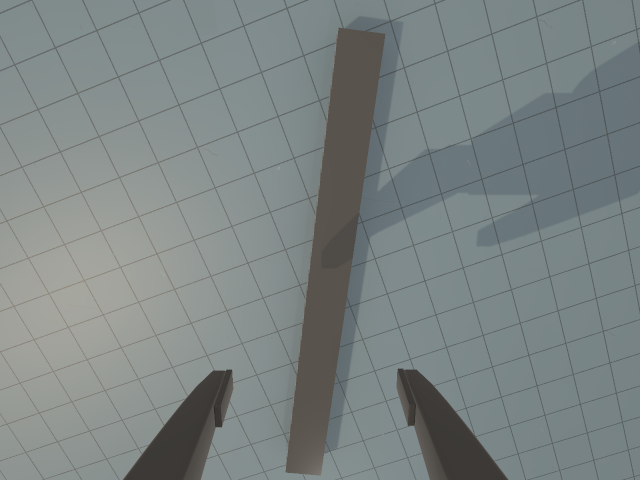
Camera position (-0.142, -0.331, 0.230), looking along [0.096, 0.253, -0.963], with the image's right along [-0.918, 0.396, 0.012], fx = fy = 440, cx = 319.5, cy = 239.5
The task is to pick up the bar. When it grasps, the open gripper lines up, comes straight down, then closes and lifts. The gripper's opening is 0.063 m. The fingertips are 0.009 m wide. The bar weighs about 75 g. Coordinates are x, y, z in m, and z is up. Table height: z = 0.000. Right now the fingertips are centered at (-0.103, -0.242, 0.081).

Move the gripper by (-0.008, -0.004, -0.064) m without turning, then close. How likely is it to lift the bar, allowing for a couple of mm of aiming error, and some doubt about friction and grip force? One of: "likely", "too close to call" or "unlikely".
too close to call

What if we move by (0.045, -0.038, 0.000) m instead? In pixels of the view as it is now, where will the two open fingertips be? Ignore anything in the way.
(79, 339) and (249, 338)

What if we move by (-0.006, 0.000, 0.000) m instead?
(248, 373) and (412, 372)

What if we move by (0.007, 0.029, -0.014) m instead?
(254, 420) and (400, 419)

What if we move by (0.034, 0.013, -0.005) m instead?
(174, 426) and (327, 425)

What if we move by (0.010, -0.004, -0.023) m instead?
(217, 349) and (362, 348)

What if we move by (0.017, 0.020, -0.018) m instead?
(226, 404) and (369, 403)

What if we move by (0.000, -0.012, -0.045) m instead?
(238, 303) and (370, 303)

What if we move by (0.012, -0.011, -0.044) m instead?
(216, 316) and (348, 315)
